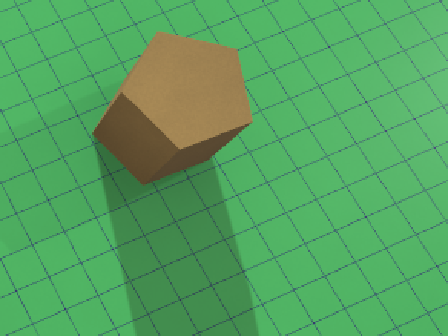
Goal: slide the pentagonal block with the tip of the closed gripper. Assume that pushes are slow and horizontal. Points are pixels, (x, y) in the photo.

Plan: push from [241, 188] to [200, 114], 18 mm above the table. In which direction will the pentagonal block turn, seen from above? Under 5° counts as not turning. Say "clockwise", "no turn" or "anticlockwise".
anticlockwise
